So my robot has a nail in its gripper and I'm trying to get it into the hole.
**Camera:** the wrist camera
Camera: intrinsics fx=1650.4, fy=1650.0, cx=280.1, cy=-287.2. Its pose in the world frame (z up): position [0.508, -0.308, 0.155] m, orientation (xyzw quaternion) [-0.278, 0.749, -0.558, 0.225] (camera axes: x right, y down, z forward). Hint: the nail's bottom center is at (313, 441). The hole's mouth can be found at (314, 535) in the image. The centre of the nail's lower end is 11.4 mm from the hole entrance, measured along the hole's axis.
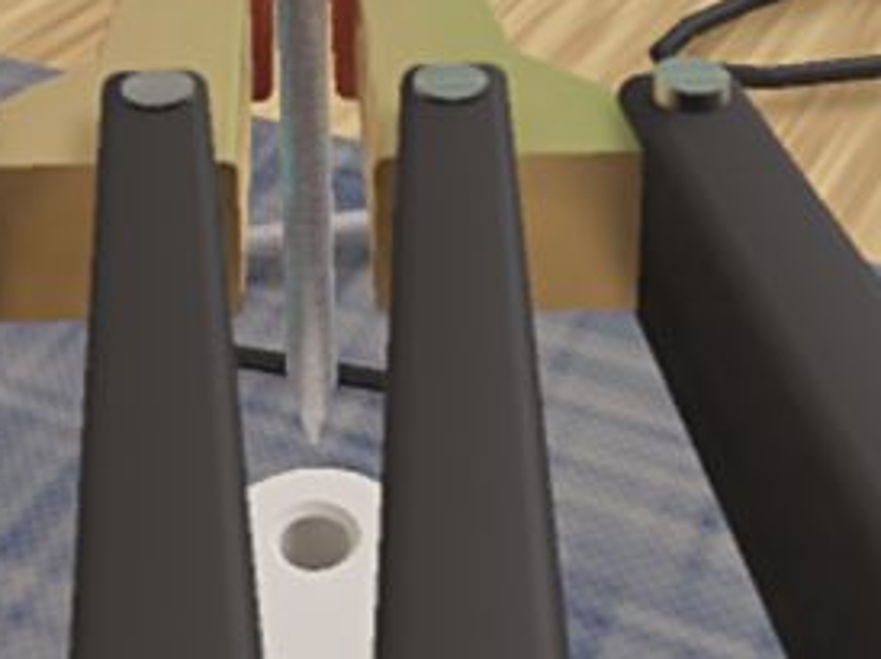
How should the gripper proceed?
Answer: It's lined up and straight, so slide it straight in.

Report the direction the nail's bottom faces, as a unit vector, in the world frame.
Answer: [0.00, 0.00, -1.00]

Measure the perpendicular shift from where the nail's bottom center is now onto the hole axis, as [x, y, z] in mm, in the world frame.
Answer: [0.1, 0.0, 0.0]

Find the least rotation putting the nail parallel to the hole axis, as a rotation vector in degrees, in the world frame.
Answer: [0, 0, 0]

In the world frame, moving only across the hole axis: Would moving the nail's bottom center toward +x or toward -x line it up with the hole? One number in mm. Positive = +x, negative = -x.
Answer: +0.1

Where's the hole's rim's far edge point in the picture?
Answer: (313, 507)

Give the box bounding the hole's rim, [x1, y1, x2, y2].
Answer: [277, 507, 351, 563]

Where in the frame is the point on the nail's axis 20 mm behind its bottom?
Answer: (308, 269)

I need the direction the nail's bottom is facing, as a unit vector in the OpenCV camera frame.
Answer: [0.03, 0.96, 0.28]

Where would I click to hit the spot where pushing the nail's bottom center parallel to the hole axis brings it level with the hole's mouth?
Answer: (315, 535)
